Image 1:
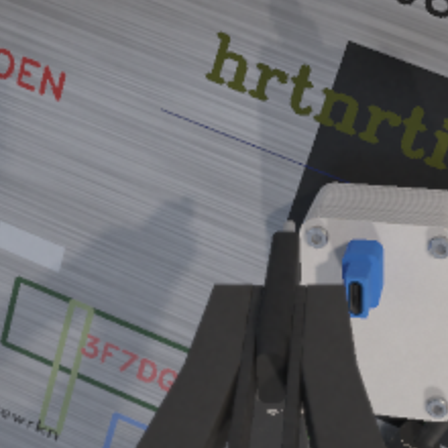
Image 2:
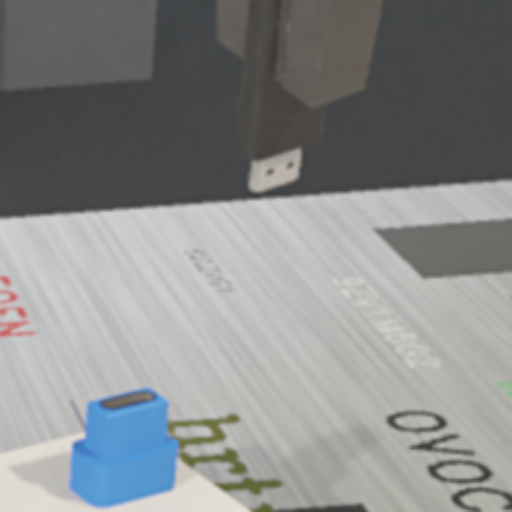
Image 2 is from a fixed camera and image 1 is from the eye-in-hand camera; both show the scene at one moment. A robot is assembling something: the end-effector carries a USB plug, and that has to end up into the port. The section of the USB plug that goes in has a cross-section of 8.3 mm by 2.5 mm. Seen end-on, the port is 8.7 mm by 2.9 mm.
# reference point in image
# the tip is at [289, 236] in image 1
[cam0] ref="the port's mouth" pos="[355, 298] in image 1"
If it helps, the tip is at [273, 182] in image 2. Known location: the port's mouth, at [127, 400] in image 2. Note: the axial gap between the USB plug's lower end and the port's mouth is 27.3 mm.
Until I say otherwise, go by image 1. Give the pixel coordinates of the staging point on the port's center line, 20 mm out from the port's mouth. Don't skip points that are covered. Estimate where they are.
[340, 347]

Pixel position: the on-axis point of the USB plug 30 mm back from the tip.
[276, 339]

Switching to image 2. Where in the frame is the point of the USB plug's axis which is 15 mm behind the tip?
[283, 99]

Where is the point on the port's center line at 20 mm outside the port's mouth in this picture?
[136, 284]

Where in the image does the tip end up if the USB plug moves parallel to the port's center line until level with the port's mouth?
[256, 338]

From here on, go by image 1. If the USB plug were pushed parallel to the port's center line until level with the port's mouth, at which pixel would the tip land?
[317, 182]

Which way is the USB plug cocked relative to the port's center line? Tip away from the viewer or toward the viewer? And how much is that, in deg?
toward, 4°

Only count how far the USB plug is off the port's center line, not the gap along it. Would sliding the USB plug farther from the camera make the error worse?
No

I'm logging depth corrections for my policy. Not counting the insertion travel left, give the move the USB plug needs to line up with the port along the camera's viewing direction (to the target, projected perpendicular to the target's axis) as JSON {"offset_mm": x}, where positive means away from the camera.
{"offset_mm": 25.8}

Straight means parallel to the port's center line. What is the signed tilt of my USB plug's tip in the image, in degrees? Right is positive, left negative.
-12°

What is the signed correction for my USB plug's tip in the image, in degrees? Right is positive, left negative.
12°

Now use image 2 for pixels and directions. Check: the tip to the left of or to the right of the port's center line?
right

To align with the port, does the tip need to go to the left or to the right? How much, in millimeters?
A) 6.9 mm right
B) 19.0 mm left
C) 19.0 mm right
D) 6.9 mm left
B
